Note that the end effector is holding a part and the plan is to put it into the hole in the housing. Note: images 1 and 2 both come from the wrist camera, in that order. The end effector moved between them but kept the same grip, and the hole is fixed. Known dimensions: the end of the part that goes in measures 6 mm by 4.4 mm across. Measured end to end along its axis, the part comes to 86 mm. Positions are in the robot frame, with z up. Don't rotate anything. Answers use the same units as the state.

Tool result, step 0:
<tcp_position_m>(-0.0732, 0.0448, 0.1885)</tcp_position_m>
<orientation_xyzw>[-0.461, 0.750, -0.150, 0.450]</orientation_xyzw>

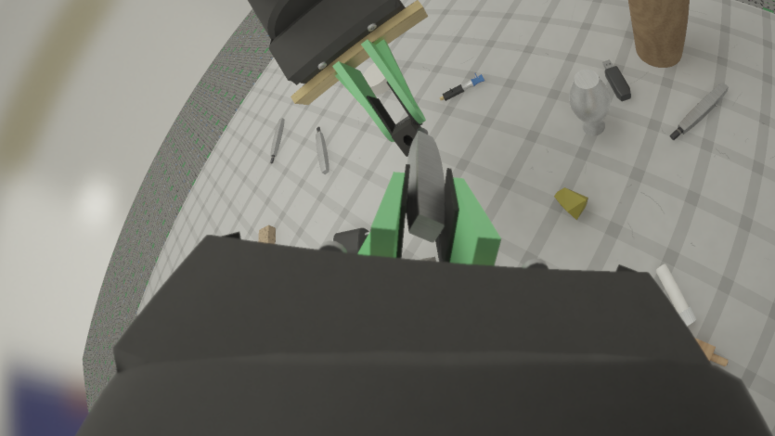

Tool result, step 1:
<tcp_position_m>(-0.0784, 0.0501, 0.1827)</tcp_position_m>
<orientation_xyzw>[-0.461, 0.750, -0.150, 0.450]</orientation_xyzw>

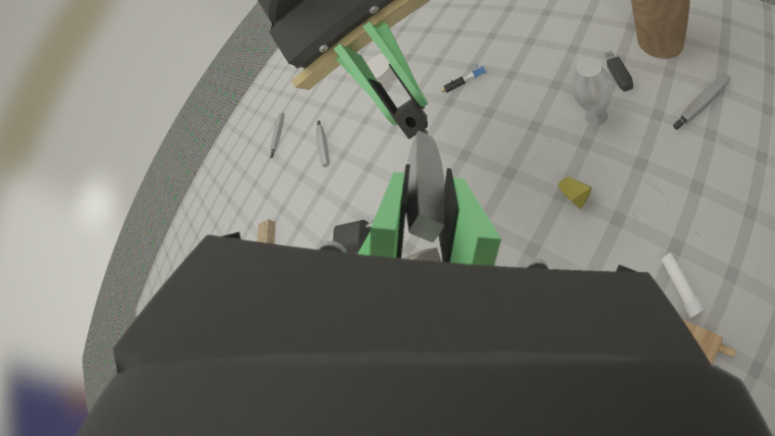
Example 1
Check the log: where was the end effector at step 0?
(-0.0732, 0.0448, 0.1885)

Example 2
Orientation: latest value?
[-0.461, 0.750, -0.150, 0.450]
